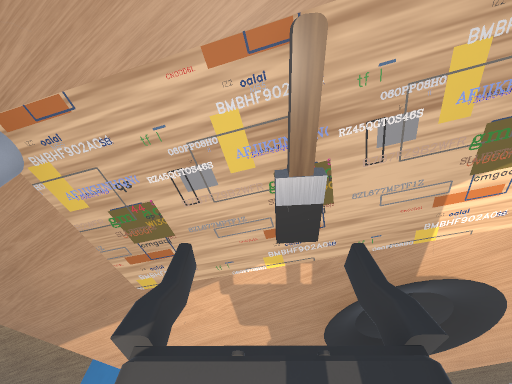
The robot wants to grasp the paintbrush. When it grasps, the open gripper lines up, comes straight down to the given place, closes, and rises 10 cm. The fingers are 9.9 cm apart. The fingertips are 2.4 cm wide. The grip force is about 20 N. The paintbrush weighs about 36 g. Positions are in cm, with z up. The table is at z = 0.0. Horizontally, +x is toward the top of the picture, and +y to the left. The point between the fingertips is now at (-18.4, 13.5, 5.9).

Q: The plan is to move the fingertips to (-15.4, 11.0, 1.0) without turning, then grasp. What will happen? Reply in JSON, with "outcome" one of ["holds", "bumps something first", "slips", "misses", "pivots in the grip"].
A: {"outcome": "holds"}

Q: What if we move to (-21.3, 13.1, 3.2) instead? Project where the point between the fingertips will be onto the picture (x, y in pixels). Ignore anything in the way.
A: (272, 252)

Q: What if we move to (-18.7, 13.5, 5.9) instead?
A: (270, 259)
